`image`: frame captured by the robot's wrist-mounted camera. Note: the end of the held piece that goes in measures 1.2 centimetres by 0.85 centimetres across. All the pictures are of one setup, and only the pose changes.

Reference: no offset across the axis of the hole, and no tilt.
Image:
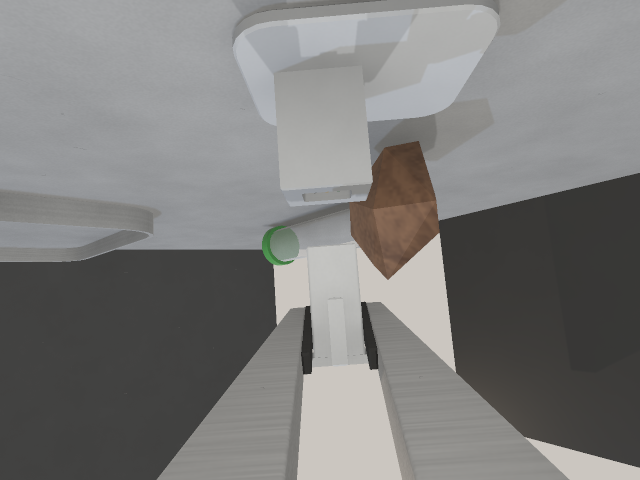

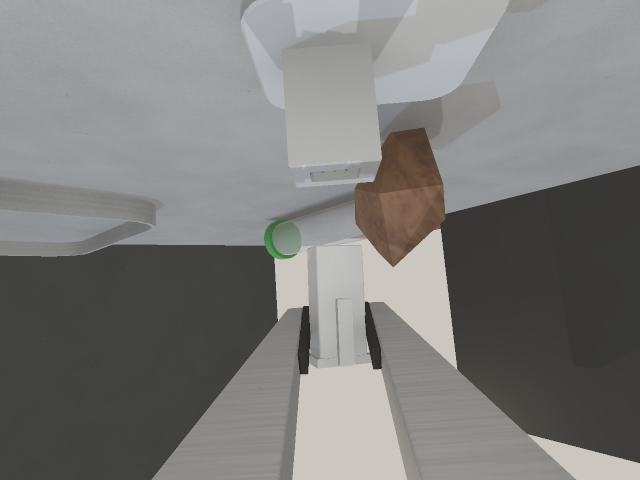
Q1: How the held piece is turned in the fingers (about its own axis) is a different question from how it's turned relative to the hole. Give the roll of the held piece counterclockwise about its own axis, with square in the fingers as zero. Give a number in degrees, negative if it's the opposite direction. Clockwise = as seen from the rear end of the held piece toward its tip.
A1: -20
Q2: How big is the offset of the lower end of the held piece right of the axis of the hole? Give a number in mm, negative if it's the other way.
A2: -1.7
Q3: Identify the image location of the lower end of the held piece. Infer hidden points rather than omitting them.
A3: (334, 246)
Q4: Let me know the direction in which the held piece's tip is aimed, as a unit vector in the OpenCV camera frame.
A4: [-0.04, -0.99, 0.13]

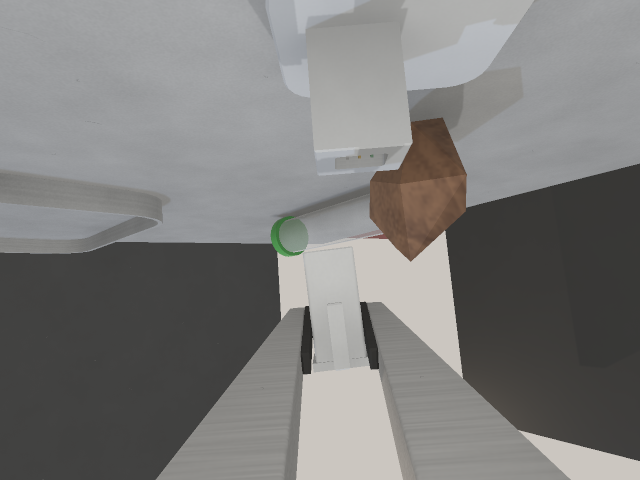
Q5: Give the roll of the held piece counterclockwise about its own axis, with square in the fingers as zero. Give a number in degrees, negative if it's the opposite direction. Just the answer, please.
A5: 0
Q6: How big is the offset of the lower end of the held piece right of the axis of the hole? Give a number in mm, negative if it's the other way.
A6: -9.7
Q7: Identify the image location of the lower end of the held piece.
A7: (327, 249)
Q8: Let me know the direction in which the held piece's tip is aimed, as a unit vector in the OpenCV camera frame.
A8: [-0.12, -0.99, 0.04]

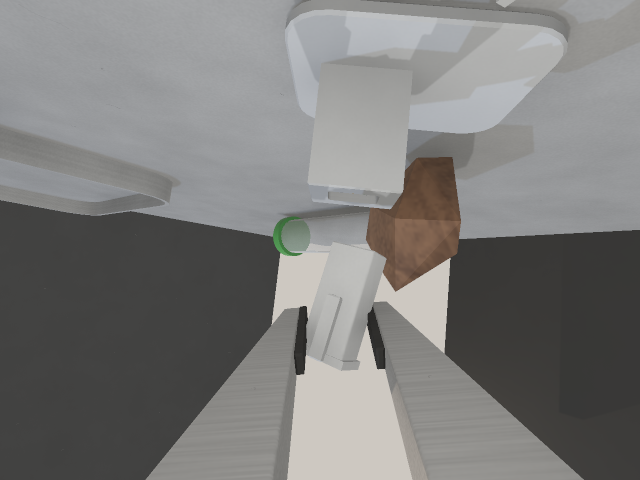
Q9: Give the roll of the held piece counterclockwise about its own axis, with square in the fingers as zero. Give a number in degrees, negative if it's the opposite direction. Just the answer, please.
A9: 30
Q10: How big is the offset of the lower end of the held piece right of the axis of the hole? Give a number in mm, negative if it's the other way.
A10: 2.9
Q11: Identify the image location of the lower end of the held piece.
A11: (359, 249)
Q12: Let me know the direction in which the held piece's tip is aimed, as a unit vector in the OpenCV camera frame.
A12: [0.30, -0.95, 0.12]

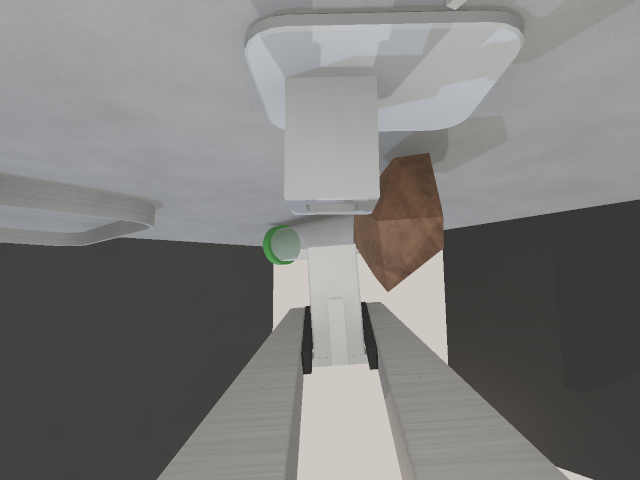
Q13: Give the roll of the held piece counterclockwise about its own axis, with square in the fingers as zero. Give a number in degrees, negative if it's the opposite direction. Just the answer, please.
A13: 0
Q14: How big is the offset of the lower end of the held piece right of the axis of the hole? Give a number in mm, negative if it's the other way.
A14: -0.3
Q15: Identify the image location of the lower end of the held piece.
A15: (331, 246)
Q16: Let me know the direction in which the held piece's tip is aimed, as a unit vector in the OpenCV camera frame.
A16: [-0.07, -0.99, 0.14]

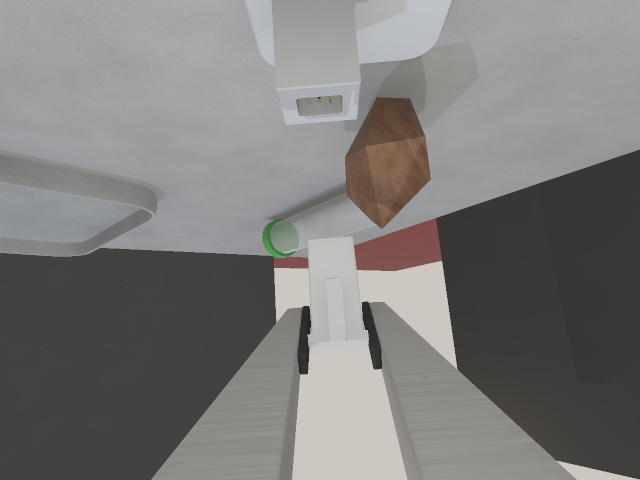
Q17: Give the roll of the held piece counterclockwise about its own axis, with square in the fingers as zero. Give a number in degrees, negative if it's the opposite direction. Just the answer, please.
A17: 0
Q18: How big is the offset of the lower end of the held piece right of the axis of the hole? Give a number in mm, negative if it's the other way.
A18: 0.0
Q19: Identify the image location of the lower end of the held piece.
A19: (330, 245)
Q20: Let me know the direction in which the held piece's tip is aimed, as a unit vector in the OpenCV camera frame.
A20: [-0.06, -0.83, 0.56]

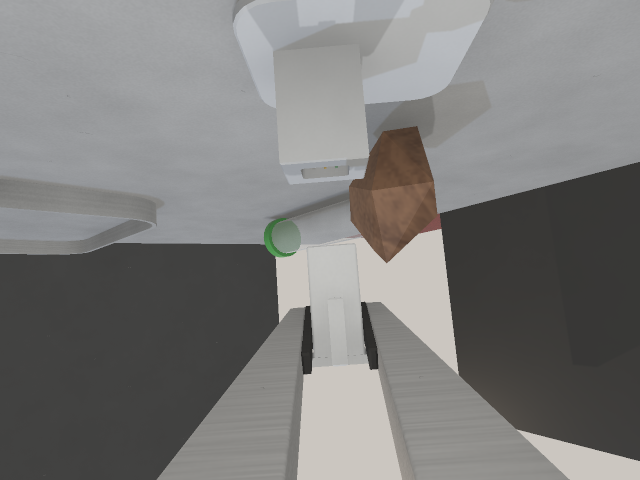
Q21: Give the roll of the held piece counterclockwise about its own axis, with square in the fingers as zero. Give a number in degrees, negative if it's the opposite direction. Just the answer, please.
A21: 0
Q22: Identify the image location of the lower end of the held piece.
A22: (331, 246)
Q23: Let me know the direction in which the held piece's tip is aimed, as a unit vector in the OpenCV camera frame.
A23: [-0.07, -0.99, 0.14]

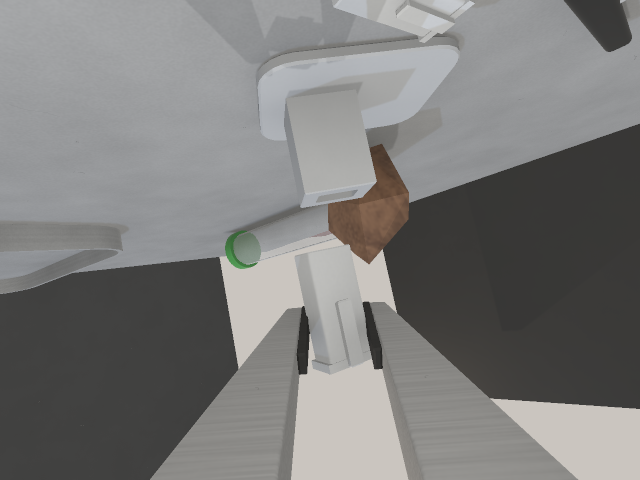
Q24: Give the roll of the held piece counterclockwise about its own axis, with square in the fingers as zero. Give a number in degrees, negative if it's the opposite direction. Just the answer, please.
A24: -30
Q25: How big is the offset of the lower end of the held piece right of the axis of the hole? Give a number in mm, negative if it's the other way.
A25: -7.1
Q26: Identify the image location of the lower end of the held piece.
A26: (321, 249)
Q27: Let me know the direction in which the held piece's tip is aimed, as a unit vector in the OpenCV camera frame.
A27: [-0.21, -0.98, 0.06]
